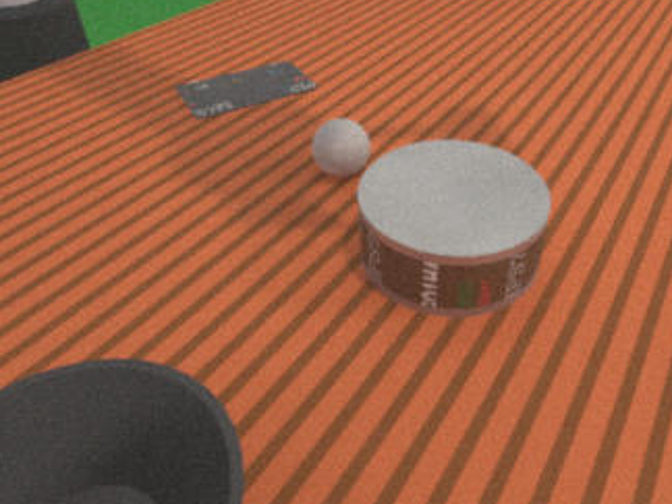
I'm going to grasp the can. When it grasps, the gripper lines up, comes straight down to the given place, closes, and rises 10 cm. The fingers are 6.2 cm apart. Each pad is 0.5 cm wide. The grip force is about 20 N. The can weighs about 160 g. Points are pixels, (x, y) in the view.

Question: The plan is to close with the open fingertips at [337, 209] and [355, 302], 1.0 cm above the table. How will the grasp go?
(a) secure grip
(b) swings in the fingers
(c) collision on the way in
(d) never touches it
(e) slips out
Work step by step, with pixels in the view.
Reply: Way in: clear.
Between the pads: nothing. They close 0.5 cm to the side of it.
Answer: d
